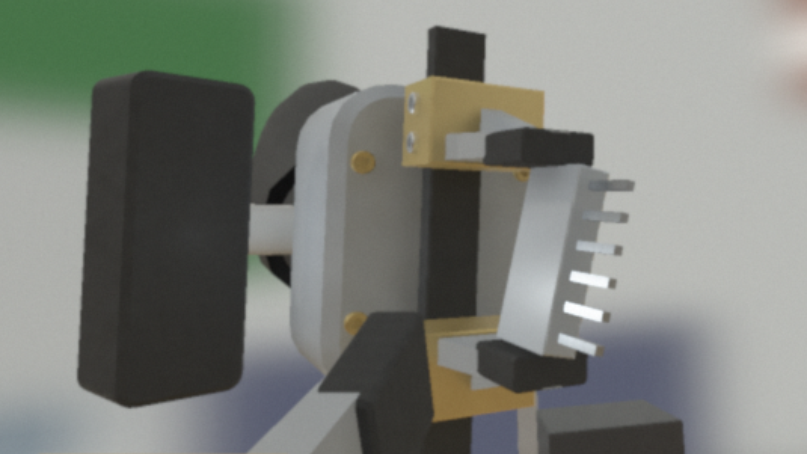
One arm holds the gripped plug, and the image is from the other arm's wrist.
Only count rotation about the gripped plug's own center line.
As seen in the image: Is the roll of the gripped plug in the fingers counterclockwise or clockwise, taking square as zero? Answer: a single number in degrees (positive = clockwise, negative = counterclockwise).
11
